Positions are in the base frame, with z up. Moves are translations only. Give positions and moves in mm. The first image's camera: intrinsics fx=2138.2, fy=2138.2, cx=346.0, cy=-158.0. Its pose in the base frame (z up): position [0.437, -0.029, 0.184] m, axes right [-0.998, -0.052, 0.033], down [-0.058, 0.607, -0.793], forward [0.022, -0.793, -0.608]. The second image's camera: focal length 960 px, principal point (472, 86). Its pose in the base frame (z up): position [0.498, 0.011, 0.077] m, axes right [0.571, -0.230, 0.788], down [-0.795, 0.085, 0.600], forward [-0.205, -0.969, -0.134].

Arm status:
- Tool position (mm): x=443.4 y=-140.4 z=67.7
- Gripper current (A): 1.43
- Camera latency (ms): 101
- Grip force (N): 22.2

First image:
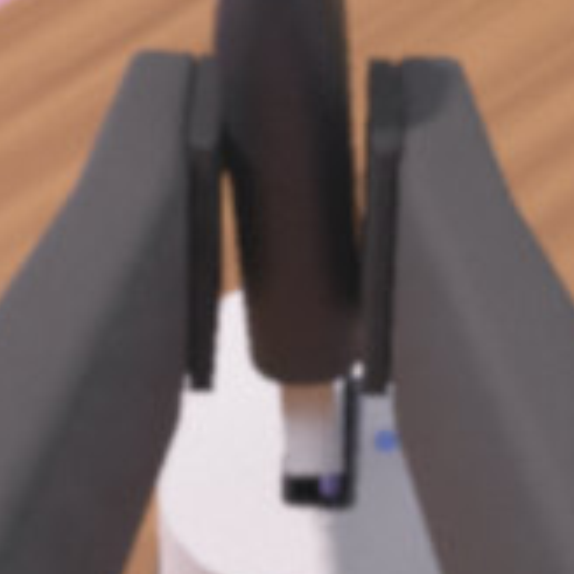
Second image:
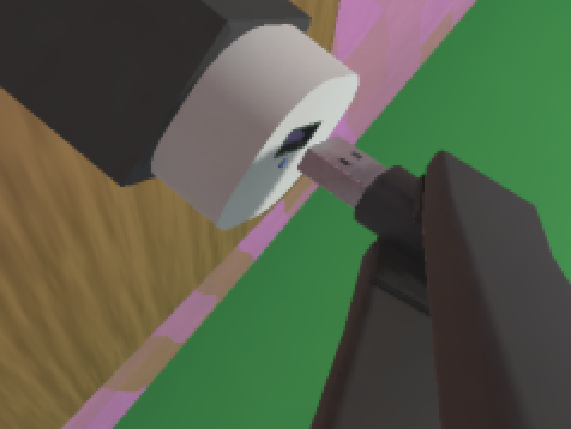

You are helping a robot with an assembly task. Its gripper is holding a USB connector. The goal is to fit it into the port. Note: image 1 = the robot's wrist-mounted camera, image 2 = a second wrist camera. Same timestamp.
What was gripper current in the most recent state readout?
1.43 A
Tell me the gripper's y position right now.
-140.4 mm
